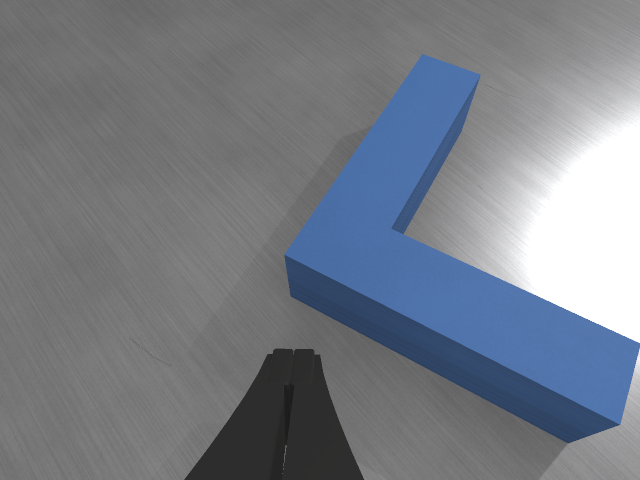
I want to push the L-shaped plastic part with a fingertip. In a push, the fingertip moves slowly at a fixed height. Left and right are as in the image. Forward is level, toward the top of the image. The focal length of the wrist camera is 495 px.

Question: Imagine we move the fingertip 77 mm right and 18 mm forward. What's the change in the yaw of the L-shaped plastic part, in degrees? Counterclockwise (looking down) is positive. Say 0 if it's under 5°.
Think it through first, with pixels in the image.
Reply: The push goes from (294, 377) to (529, 322).
In the image, it goes mostly right.
The center of mass is at (422, 239).
The push's line passes below the center of mass.
Pushing right, below the center of mass, turns it counterclockwise.
Answer: 25

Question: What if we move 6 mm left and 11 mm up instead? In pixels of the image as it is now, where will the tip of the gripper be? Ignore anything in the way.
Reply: (273, 366)
